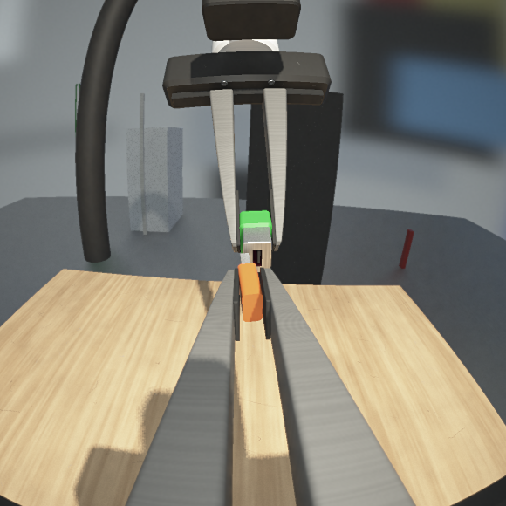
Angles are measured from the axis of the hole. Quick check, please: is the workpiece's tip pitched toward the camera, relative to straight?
No
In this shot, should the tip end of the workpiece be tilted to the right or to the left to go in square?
It should be tilted to the right.
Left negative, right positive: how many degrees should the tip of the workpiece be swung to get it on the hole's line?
5°
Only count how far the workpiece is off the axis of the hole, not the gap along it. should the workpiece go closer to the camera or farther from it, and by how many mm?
farther from the camera, 1.3 mm
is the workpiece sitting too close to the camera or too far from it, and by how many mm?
too close to the camera, 1.3 mm
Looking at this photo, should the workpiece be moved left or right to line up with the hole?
It should be moved right.
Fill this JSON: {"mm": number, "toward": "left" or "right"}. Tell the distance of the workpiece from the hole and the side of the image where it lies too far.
{"mm": 7.0, "toward": "left"}
